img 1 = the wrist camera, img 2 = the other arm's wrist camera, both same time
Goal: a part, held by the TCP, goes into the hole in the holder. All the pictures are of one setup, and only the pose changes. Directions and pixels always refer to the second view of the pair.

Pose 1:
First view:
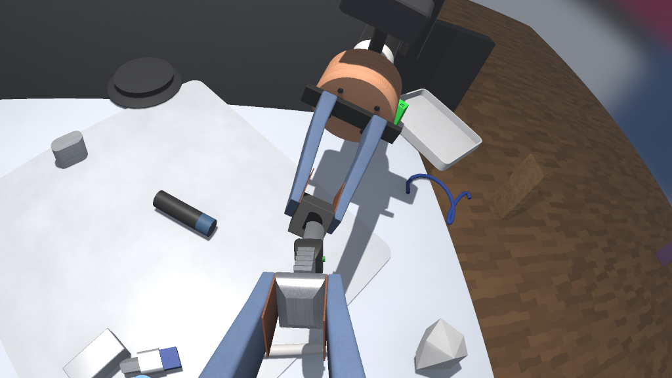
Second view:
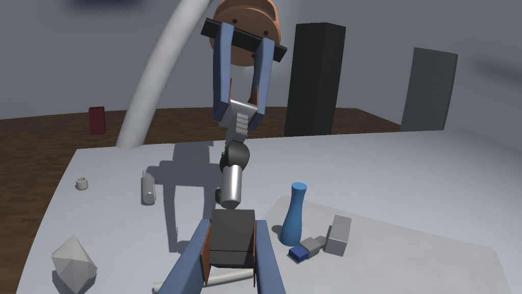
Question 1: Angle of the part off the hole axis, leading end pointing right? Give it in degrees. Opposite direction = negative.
-0.9
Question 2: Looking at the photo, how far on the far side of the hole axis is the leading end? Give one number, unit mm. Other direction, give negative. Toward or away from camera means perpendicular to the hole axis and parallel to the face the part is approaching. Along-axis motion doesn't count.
3.0
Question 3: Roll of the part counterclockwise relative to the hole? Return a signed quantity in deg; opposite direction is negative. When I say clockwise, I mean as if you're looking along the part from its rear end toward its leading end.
24.6
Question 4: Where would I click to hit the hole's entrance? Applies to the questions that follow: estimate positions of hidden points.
(234,214)
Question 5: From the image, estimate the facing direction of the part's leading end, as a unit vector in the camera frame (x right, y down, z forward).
[0.00, 0.79, -0.62]

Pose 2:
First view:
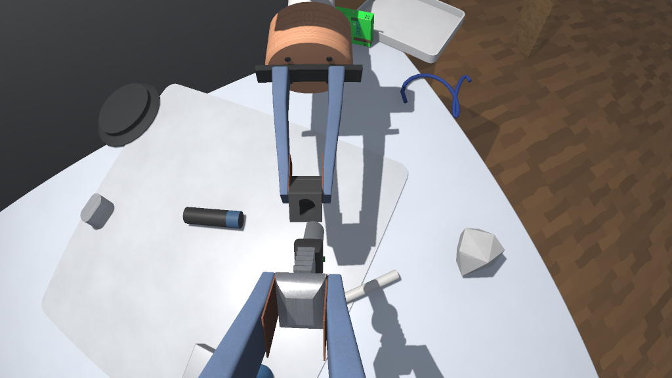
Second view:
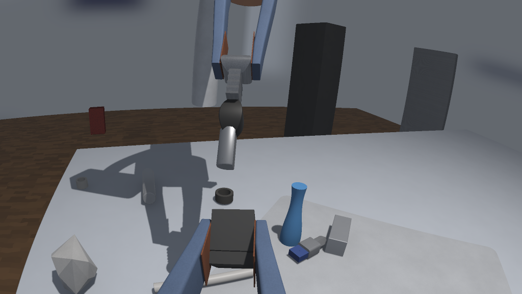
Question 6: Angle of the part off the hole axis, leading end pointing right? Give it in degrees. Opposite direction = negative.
-2.0
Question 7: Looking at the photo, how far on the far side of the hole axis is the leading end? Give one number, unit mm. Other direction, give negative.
0.8
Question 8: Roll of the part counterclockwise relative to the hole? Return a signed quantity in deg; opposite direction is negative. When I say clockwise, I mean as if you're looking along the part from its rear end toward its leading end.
0.3
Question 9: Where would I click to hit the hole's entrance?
(234,214)
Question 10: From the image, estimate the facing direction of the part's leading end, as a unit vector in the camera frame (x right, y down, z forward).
[-0.05, 0.93, -0.36]

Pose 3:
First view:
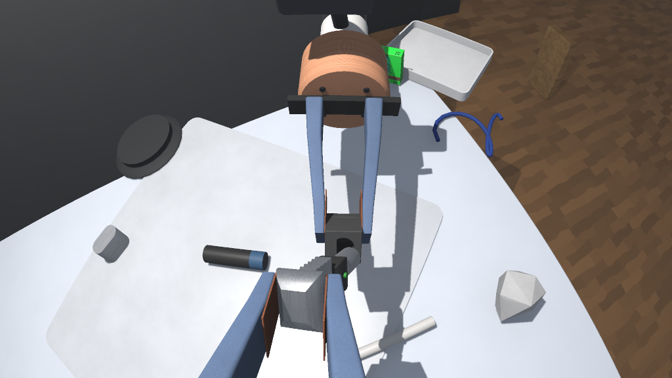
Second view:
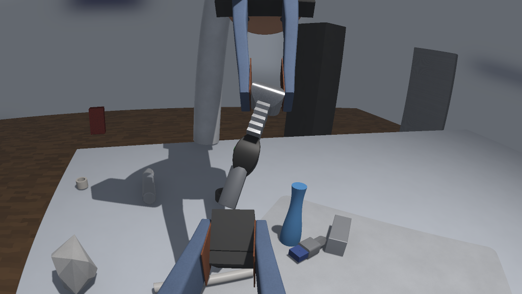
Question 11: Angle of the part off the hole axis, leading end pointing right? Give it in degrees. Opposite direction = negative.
-16.7
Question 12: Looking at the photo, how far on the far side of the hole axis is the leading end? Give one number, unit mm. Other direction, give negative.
4.5
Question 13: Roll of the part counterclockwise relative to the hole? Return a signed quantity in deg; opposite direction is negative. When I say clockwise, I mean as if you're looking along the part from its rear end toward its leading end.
5.1
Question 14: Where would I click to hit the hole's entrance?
(234,214)
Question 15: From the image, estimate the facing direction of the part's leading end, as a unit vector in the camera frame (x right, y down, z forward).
[-0.31, 0.92, -0.25]

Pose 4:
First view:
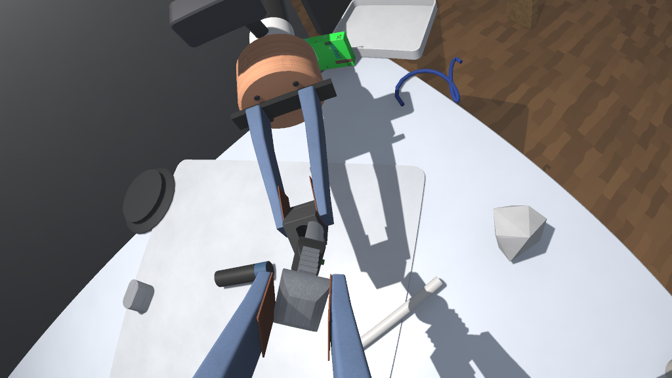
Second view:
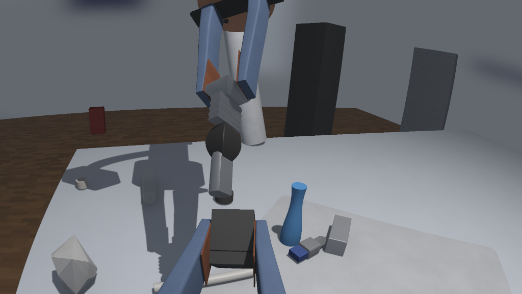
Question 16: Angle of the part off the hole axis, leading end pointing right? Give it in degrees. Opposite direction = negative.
0.0
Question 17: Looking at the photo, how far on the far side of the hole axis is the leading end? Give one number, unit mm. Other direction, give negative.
-4.1
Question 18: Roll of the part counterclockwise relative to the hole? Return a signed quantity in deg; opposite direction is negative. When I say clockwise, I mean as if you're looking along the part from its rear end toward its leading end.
-32.5
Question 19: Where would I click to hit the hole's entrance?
(234,214)
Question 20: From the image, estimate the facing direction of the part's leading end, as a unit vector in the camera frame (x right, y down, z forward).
[0.00, 0.88, -0.47]

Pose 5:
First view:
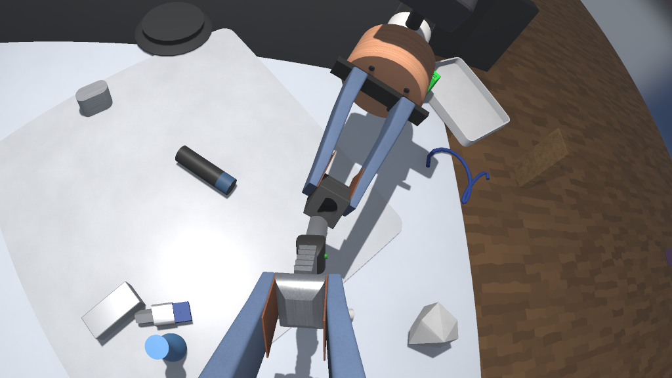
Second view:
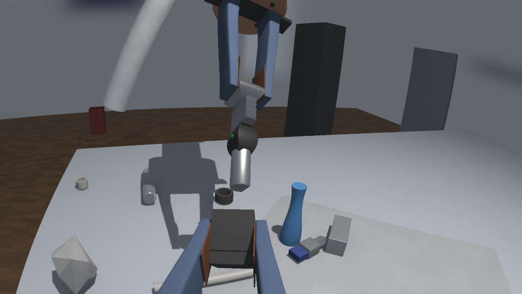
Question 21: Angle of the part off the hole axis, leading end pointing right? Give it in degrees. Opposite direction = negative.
-0.2
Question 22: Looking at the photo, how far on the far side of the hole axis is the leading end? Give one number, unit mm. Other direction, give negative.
5.9
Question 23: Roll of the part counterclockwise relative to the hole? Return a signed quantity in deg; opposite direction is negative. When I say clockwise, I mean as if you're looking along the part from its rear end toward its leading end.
30.1
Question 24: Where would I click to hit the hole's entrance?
(234,214)
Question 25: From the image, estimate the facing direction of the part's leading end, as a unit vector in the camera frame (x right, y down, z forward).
[0.00, 0.86, -0.50]

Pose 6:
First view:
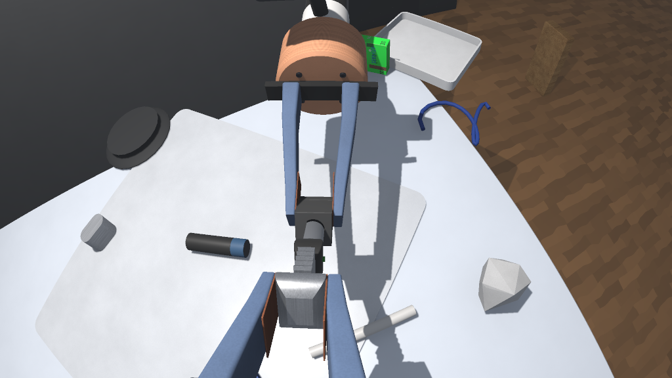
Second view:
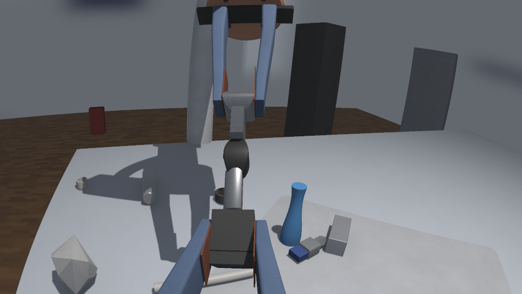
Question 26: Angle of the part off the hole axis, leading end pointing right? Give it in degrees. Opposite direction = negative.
0.0
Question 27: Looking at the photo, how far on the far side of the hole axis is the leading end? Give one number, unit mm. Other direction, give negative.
0.0
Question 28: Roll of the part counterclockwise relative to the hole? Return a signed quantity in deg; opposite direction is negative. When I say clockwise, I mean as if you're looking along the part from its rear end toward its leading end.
0.0
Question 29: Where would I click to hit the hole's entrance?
(234,214)
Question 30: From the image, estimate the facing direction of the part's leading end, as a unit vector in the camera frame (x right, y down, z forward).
[0.00, 0.88, -0.47]
